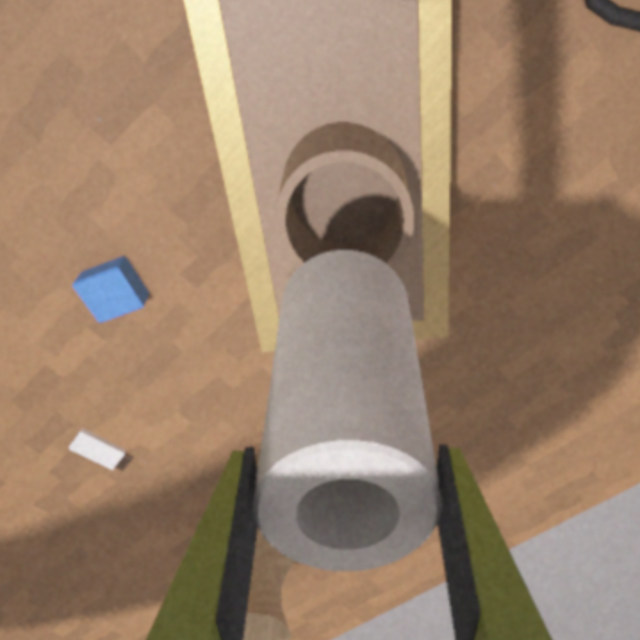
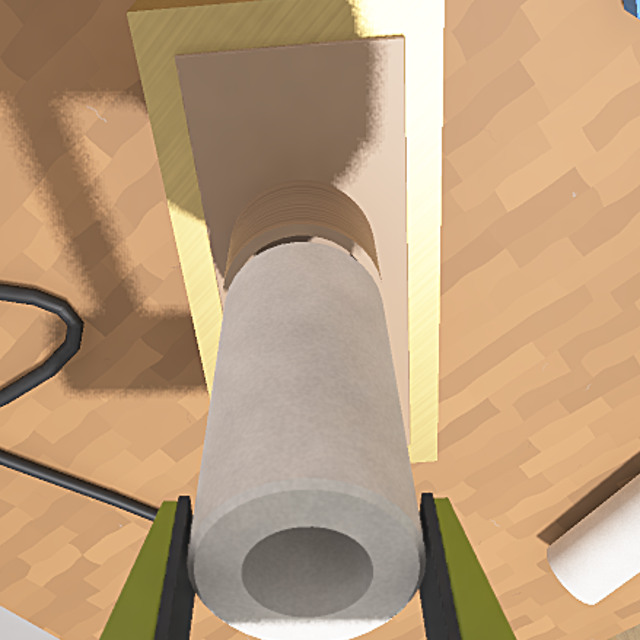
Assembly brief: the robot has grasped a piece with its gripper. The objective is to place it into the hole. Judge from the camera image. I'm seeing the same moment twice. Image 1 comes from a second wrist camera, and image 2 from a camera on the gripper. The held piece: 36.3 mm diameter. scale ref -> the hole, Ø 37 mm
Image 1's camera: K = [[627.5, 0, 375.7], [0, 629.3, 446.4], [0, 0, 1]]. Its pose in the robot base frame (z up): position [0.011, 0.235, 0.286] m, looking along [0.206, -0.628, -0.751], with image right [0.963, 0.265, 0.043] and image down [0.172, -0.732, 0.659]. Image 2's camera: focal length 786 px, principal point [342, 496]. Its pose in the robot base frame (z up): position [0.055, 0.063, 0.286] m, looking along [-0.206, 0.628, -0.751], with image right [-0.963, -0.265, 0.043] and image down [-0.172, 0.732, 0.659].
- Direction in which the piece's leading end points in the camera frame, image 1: [-0.04, -0.66, 0.75]
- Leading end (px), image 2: [304, 319]
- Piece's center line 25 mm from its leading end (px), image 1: [346, 359]
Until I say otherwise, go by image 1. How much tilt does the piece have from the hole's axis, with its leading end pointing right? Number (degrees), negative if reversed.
0
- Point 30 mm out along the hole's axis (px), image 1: [345, 267]
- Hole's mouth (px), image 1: [345, 224]
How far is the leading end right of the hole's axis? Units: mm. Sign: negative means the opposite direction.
-0.2
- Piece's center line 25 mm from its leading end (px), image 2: [305, 379]
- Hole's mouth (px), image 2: [303, 302]
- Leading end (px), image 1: [345, 310]
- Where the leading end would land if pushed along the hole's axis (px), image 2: [303, 258]
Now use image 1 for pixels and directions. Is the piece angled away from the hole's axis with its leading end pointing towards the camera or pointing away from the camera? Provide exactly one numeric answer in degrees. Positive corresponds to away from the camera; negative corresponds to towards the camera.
0
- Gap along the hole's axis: 31.7 mm
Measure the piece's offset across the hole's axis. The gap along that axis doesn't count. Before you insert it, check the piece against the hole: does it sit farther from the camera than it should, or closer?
Farther
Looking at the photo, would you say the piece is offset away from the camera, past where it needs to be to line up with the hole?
Yes
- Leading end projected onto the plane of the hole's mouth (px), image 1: [344, 262]
